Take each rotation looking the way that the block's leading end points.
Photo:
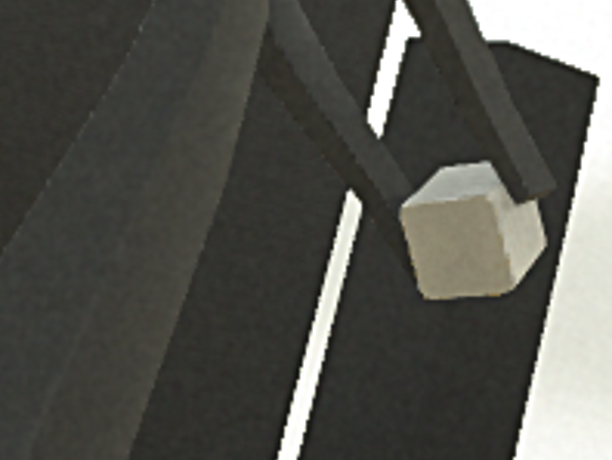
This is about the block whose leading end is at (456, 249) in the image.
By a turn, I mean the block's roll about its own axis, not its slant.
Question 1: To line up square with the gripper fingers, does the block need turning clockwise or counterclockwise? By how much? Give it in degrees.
Clockwise, 28°
